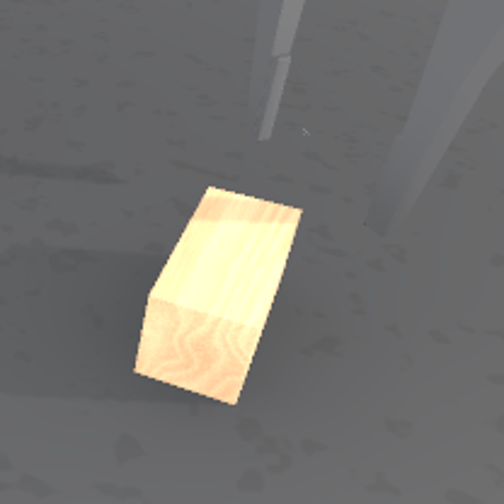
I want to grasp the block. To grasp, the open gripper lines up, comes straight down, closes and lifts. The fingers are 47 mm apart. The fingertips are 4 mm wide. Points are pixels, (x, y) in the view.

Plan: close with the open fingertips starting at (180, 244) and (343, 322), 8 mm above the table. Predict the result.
It's held firmly, and lifts cleanly.
